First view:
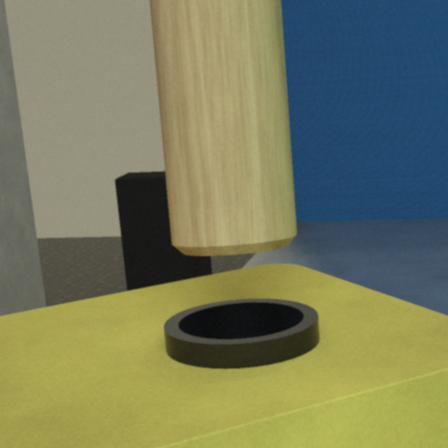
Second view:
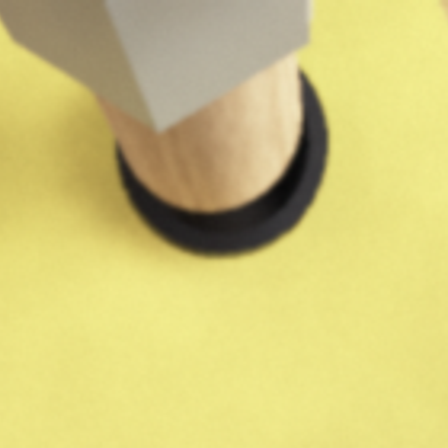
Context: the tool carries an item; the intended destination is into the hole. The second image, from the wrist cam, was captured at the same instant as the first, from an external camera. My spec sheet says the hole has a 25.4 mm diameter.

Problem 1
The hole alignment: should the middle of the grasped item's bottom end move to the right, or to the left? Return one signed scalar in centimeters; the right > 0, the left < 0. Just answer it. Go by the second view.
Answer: 0.25
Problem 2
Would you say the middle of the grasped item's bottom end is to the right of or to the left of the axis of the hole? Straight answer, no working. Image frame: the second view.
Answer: left
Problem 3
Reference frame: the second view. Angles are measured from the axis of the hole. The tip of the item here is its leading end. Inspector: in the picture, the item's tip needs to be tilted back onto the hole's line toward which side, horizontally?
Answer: Left
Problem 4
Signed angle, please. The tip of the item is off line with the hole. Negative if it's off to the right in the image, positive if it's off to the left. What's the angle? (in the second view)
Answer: -6°
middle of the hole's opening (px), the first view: [241, 319]
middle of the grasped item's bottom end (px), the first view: [235, 248]
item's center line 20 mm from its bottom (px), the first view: [227, 147]
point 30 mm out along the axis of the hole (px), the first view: [229, 170]
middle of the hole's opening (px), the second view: [222, 143]
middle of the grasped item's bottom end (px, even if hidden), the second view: [209, 119]
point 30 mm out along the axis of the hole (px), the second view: [234, 87]
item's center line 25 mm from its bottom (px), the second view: [195, 70]
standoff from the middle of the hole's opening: 1.41 cm
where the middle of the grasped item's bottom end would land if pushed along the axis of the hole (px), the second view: [205, 143]
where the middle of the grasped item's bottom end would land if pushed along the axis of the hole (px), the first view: [240, 316]
